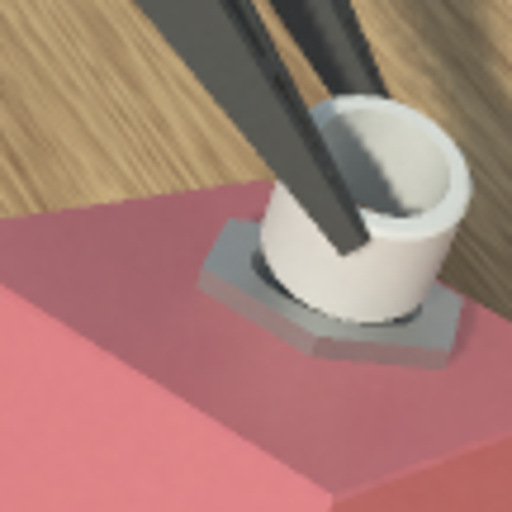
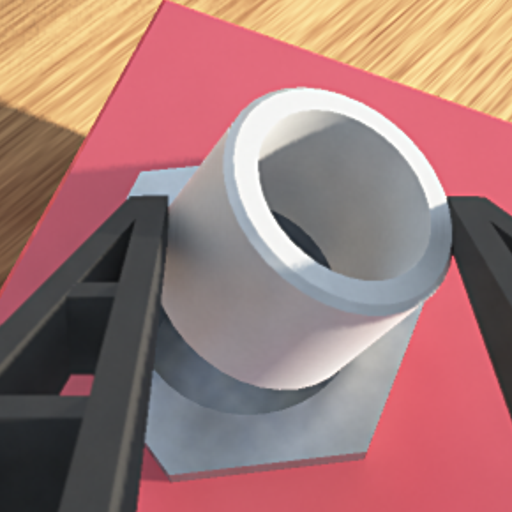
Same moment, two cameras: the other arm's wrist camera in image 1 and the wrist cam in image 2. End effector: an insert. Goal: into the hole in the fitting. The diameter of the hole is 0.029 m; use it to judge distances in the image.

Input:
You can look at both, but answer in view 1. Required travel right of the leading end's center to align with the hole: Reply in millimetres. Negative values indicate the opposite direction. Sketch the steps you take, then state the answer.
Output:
Leading end at (349, 251), hole at (337, 282)
Gap along the axis ≈ 6.5 mm
Pushed straight in, it lands at (338, 287)
Its miss has a component of 2.2 px right
Scale that way ≈ 6.21 px/mm
Offset = 2.2 / 6.21 = 0.4 mm
Final answer: -0.4

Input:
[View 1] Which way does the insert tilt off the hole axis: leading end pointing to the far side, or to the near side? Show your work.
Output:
If it were straight, the insert would be seen about 69° from end-on
It's seen about 44° from end-on
Its tail end leans 69 - 44 = 25° to the near side, so its leading end points to the far side
Final answer: far side

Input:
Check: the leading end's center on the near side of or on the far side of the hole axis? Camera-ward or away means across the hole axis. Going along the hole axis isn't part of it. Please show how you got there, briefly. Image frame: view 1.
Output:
View 1: leading end at (349, 251), hole at (337, 282)
View 2: leading end at (261, 279), hole at (247, 304)
Let g be the gap along the axis, d the offset away from view 1's camera, and s the offset to the right in view 1
s ≈ 0.4 mm
In view 1 it looks 5.4 mm out along the axis: 0.93 g + 0.37 d = 5.4
In view 2 it looks 1.6 mm across the axis (right is positive): -0.98 d - 0.17 s = 1.6
Solving: g = 6.5 mm, d = -1.7 mm
Final answer: near side
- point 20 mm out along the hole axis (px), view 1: (371, 169)
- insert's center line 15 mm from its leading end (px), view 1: (373, 188)
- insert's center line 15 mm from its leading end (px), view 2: (320, 218)
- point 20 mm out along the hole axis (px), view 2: (249, 237)
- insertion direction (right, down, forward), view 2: [-0.01, 0.42, 0.91]
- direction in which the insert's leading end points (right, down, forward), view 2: [-0.43, 0.48, 0.76]
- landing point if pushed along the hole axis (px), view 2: (260, 299)

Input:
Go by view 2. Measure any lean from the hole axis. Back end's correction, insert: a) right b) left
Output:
b

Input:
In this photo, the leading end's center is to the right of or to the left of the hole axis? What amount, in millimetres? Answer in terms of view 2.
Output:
1.6 mm right

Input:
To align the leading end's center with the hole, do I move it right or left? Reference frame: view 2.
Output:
left

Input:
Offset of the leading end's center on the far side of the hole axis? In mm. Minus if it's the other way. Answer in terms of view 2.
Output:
0.7

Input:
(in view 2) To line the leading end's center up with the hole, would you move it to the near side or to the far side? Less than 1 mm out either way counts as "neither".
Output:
neither
